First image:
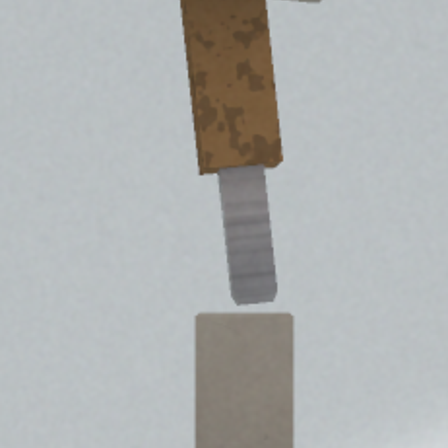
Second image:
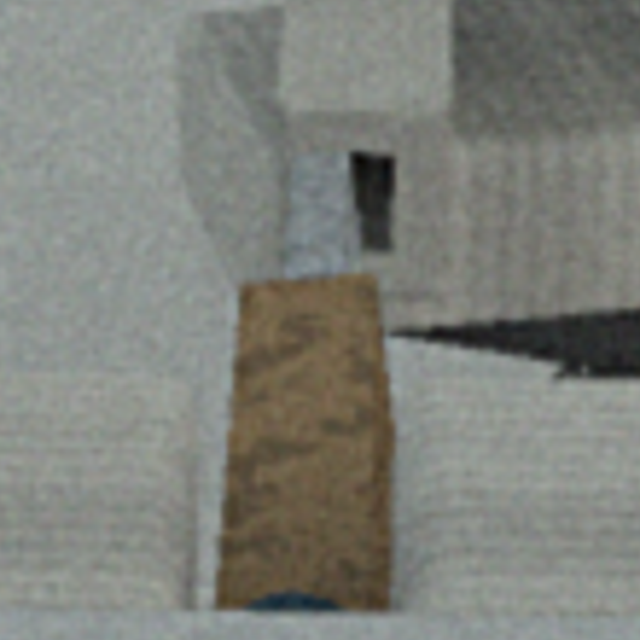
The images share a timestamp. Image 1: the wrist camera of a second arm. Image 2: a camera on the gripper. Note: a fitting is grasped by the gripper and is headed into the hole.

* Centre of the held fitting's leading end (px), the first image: (255, 303)
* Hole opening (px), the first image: (244, 312)
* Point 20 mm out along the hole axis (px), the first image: (244, 77)
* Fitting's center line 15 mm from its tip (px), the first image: (236, 131)
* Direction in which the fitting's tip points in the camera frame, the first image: [0.11, 0.99, 0.06]
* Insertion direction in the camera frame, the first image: [0.00, 1.00, 0.05]
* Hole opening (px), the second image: (361, 203)
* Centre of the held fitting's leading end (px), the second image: (327, 187)
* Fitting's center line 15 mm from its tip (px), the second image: (316, 410)
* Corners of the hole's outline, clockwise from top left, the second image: (330, 151), (395, 153), (392, 254), (328, 252)
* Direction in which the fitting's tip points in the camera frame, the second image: [0.03, -0.49, 0.87]
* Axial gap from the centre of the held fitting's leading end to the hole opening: 0.8 mm
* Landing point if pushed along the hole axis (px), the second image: (327, 179)
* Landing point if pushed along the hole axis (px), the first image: (255, 312)

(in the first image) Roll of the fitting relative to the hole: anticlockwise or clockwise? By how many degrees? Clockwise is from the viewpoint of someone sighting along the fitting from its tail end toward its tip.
Anticlockwise, 7°

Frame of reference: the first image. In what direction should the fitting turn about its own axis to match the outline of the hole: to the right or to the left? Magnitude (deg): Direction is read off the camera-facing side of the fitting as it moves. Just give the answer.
Left, 7°

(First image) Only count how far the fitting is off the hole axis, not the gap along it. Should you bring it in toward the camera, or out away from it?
In toward the camera

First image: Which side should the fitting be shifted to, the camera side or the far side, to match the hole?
The camera side, 1.3 mm.

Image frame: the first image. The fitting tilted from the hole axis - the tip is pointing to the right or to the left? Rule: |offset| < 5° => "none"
Right

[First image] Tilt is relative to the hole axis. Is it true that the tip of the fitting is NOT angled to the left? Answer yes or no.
yes

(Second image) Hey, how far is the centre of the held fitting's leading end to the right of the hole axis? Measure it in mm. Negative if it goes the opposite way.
-1.3

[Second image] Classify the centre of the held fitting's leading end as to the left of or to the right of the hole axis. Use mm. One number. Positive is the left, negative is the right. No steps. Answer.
1.3

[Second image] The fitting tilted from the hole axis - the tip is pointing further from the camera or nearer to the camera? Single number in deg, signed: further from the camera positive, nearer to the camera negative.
-6

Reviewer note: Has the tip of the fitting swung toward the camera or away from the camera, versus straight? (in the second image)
The tip has swung 6° toward the camera.
